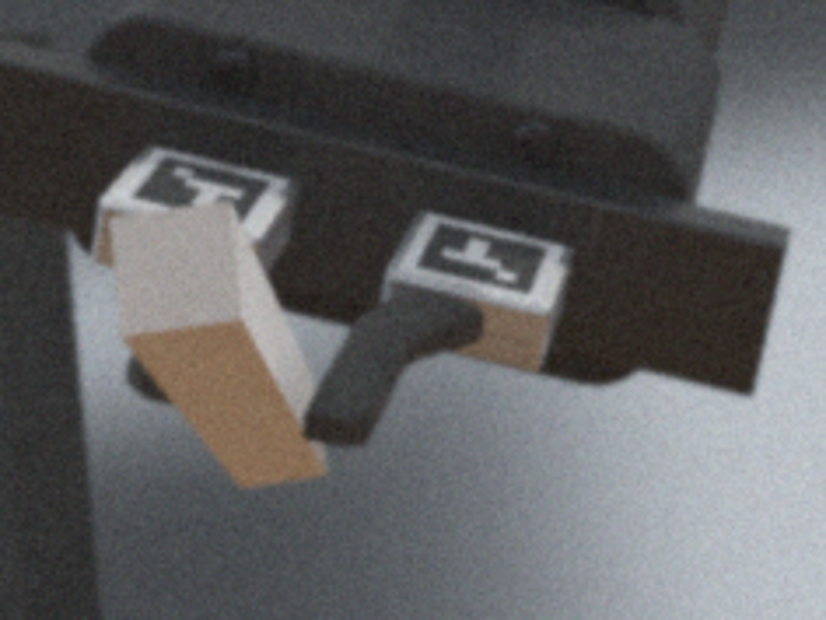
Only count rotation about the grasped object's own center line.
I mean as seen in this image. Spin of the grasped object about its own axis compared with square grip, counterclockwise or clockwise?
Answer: Counterclockwise
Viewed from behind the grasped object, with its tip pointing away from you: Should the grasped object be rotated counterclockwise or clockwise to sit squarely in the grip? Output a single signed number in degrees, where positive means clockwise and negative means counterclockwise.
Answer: -22
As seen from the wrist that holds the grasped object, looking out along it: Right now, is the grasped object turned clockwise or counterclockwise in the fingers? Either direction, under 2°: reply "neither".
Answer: Clockwise
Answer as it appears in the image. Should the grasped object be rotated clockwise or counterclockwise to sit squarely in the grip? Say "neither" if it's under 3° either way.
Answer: Clockwise
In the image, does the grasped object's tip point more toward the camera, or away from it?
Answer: Toward
